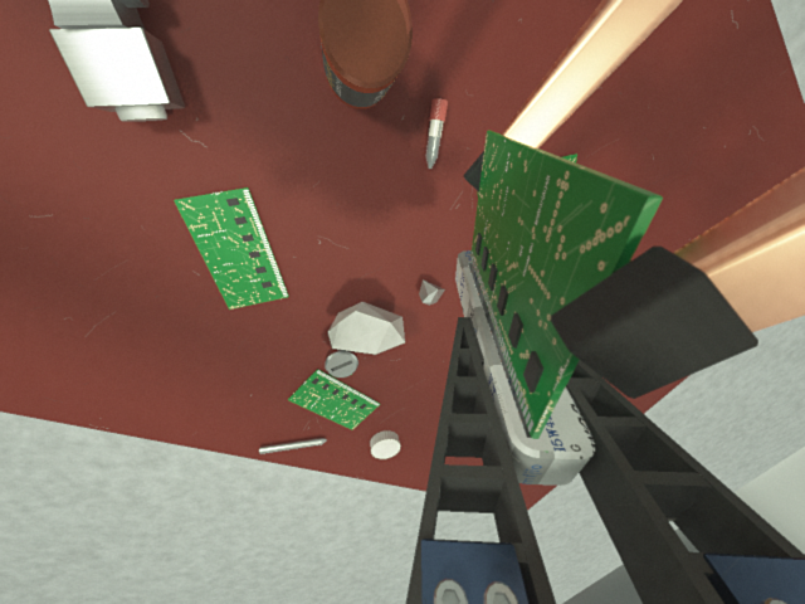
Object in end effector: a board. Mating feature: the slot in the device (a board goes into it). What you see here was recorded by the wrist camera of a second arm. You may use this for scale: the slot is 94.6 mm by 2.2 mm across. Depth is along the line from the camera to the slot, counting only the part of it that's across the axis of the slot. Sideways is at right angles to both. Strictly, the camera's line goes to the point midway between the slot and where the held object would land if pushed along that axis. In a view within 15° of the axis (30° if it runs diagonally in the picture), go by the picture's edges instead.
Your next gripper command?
Shift the board 0.0038 m away from the camera. Then push it straight in.

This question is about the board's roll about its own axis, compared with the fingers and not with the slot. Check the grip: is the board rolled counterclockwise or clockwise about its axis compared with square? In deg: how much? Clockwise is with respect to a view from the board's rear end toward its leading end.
0°
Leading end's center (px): (491, 314)
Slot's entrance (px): (490, 318)
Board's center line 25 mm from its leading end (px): (504, 251)
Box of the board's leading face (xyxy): [471, 259, 534, 429]
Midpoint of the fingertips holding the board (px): (505, 232)
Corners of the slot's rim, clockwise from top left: (468, 264), (472, 264), (533, 429), (525, 429)
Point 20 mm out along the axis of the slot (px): (499, 273)
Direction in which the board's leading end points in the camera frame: [0.04, 0.80, 0.60]
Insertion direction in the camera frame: [0.04, 0.80, 0.60]
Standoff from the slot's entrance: 0.0050 m
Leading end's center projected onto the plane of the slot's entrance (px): (489, 324)
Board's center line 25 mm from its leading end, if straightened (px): (504, 251)
